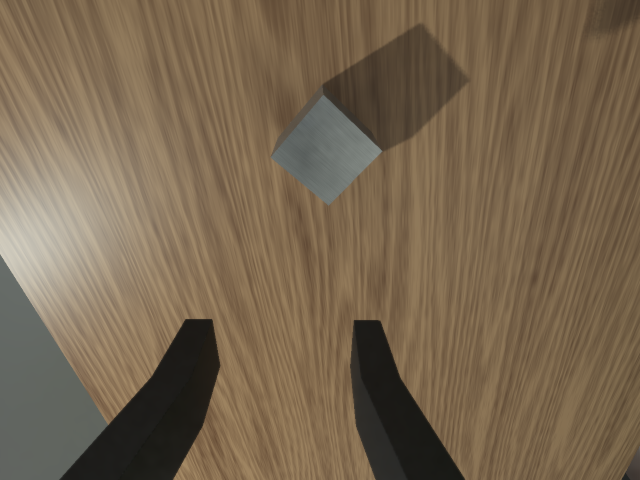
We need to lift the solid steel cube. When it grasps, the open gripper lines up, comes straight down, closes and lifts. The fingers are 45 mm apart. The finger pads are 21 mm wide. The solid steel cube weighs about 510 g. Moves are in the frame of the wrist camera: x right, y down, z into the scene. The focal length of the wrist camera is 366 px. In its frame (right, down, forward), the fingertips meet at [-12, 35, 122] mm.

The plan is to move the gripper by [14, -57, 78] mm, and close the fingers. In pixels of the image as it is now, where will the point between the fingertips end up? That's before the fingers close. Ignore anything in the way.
[324, 199]

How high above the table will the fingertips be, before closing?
38 mm

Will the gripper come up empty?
Yes

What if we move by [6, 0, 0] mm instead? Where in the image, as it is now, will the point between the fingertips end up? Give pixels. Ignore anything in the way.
[301, 344]

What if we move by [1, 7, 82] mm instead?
[301, 314]

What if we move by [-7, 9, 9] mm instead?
[267, 362]

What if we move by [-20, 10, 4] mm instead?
[227, 369]
